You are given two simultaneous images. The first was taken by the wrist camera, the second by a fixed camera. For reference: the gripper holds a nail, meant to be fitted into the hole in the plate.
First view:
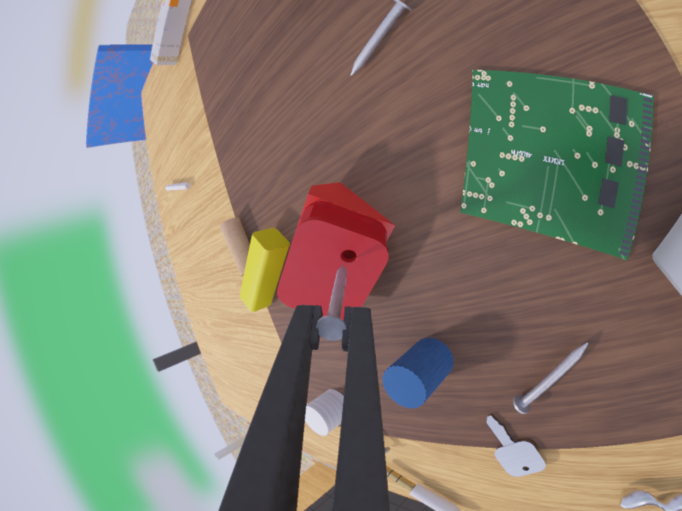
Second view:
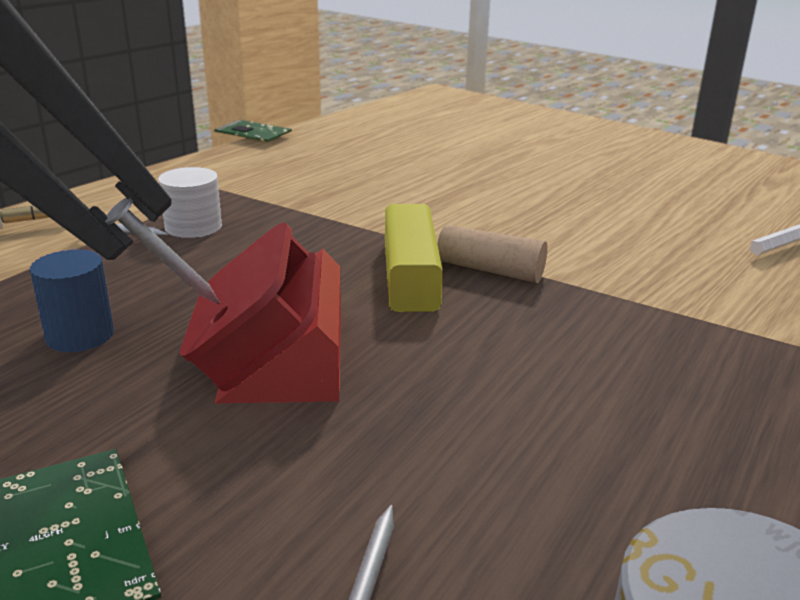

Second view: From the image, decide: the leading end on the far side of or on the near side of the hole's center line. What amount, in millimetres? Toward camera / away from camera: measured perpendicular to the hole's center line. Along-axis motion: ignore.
Far side, 3.2 mm
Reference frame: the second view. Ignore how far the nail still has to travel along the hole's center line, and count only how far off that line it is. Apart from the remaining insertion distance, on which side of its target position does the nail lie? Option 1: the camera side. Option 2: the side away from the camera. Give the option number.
2
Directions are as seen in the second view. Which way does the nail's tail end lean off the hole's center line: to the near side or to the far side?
Near side
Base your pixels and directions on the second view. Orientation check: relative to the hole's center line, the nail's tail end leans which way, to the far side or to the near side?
Near side
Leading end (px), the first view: (343, 265)
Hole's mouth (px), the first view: (348, 256)
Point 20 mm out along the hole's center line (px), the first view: (345, 288)
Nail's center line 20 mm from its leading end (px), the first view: (338, 291)
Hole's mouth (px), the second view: (219, 314)
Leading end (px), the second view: (219, 303)
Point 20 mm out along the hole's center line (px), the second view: (170, 269)
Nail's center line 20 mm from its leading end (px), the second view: (173, 261)
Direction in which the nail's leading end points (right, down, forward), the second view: [0.56, 0.63, 0.54]
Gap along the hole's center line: 1.6 mm
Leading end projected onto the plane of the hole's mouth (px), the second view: (222, 307)
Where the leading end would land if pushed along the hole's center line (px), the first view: (344, 262)
